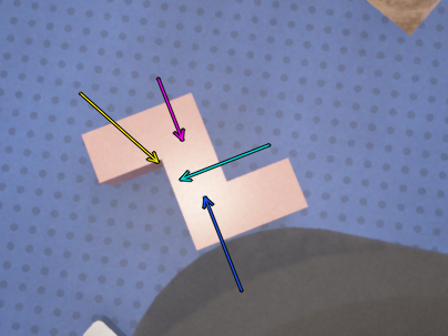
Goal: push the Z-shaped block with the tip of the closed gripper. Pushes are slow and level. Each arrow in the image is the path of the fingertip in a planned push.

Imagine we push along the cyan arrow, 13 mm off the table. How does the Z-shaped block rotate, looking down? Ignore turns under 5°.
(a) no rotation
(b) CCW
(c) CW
a
